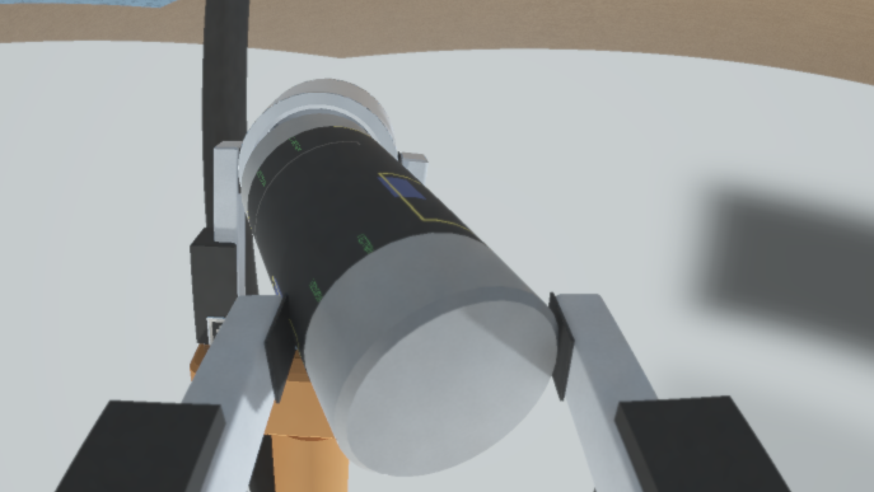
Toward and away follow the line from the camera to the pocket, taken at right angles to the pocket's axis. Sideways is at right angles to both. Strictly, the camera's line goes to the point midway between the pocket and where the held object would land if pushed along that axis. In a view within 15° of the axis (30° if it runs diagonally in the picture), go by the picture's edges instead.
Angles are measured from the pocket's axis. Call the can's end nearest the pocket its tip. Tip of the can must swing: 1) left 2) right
2

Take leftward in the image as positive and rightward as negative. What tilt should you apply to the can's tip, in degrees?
-21°

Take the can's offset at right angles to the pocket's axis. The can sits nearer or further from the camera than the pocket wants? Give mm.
Nearer, 7.0 mm.

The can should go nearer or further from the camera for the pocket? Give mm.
Further, 7.0 mm.

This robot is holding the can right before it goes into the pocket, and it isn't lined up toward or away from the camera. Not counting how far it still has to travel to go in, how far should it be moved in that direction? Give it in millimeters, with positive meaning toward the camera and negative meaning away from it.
-7.0 mm
